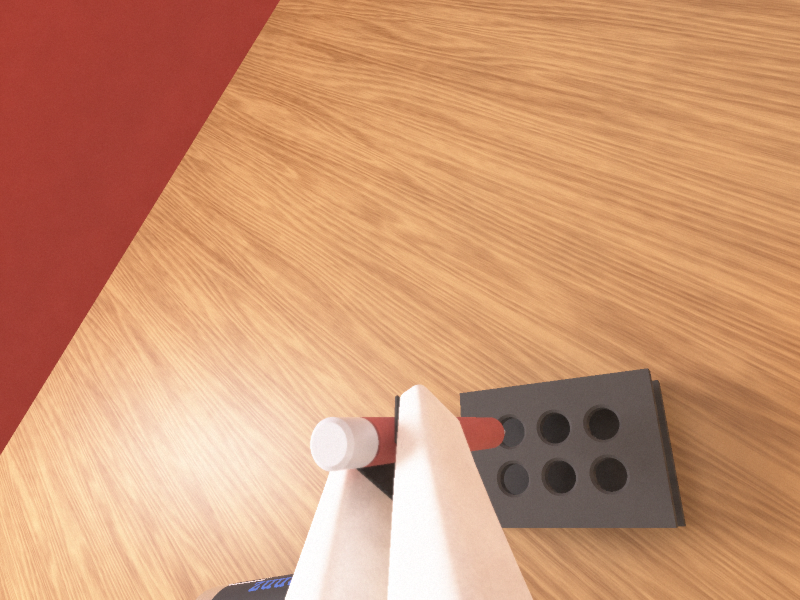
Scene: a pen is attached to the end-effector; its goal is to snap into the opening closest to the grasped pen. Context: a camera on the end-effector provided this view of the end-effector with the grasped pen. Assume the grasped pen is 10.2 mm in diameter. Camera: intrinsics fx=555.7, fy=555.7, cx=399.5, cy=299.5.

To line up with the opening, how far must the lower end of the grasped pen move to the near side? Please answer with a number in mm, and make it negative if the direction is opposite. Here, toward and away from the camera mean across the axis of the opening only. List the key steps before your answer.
Leading end at (504, 431), opening at (509, 431)
Gap along the axis ≈ 13.5 mm
Pushed straight in, it lands at (517, 435)
Its miss has a component of 9.1 px to the near side
Scale that way ≈ 2.5 px/mm
Offset = 9.1 / 2.5 = 3.6 mm
Answer: -3.6
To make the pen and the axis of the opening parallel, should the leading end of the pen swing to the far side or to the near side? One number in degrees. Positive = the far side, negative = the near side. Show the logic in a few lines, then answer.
Leading end at (504, 431)
50 mm back along its center line: (451, 435)
If it were straight, that would be at (439, 411)
The difference has a component of 16.8 px to the near side
At about 3.08 px/mm, that's 16.8 / 3.08 = 5.5 mm
Its back end leans asin(5.5 / 50) = 6° that way, so its leading end points to the far side
Answer: -6
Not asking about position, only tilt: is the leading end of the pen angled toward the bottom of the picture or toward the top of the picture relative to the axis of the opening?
up
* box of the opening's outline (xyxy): [495, 416, 523, 446]
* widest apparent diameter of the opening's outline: 30 px
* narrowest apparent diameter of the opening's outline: 28 px
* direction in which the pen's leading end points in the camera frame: [0.47, 0.18, 0.87]
